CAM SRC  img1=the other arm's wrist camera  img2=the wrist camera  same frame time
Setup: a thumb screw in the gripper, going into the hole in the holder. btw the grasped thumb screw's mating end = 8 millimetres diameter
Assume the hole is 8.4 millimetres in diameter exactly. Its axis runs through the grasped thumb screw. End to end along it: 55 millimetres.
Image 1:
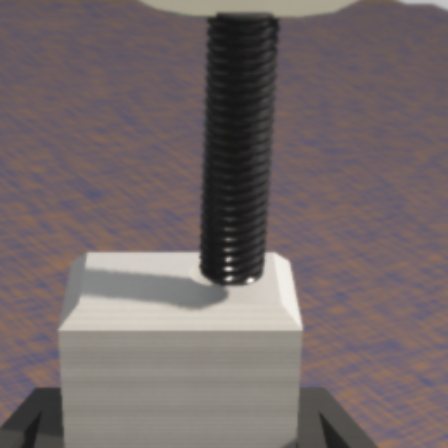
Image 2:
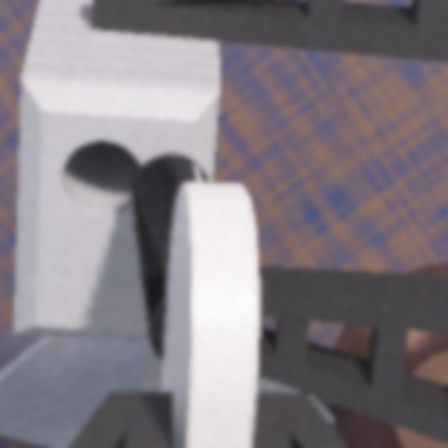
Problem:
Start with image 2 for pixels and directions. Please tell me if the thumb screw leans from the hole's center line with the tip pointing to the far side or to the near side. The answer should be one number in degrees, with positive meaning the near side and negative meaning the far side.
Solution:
-1.1
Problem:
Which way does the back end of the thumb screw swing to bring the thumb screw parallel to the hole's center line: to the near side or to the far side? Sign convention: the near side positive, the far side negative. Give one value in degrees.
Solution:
-1.1
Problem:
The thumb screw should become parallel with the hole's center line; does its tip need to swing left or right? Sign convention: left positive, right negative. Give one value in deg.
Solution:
-4.7
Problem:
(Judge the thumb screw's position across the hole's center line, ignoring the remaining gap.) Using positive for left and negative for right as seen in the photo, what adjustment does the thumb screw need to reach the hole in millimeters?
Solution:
+6.8 mm
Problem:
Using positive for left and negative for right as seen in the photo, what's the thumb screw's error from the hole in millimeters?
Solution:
-6.8 mm
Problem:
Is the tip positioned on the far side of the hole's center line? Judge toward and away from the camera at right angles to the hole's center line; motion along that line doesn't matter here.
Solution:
no
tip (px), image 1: (231, 271)
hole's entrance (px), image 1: (221, 272)
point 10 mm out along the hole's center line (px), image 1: (223, 197)
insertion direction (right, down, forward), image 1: [0.00, 0.88, 0.48]
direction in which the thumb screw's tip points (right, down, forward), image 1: [-0.02, 0.83, 0.55]
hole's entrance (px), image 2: (102, 178)
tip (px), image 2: (170, 187)
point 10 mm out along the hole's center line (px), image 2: (97, 219)
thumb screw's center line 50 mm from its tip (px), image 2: (211, 440)
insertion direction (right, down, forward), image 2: [-0.01, -0.46, 0.89]
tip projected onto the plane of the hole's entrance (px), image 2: (170, 174)
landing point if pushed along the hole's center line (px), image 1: (231, 296)
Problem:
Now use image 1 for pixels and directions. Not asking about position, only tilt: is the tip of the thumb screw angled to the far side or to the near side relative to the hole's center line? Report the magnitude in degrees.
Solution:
far side, 4.6°
